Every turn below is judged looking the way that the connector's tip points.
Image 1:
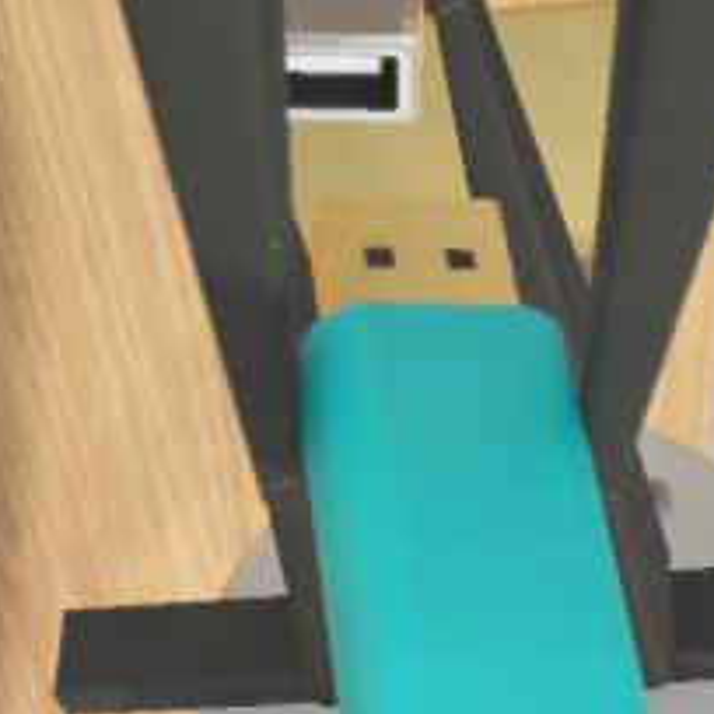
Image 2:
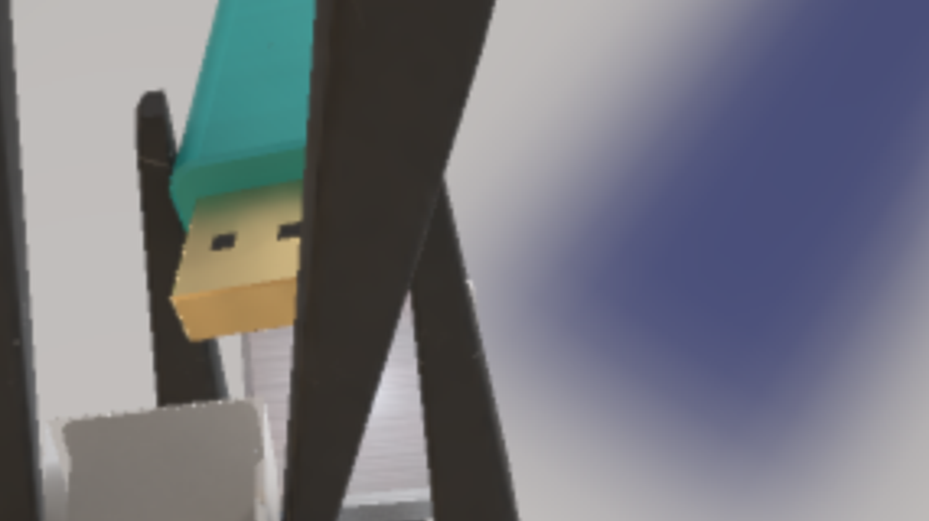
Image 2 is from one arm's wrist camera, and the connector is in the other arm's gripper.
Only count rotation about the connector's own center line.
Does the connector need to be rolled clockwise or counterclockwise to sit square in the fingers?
counterclockwise
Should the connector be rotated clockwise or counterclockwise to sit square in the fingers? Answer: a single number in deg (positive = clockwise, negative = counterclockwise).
-10
